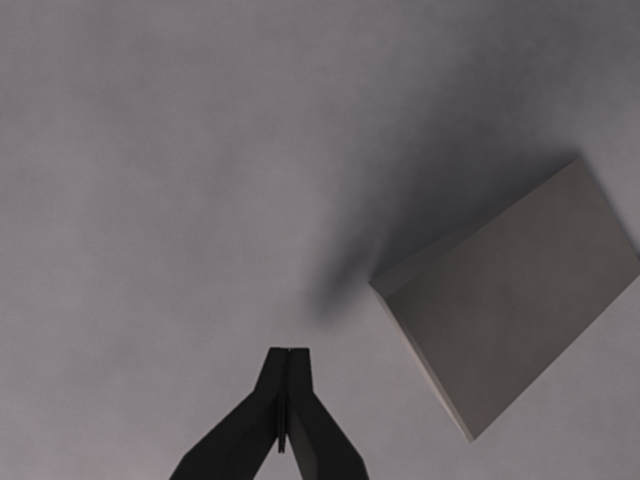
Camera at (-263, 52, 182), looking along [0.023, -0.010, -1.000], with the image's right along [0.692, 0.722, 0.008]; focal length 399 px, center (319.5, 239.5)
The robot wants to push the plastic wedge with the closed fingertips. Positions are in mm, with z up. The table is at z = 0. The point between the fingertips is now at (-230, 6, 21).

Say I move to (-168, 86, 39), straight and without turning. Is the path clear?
No

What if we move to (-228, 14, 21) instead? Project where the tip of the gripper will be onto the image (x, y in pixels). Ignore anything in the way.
(306, 357)
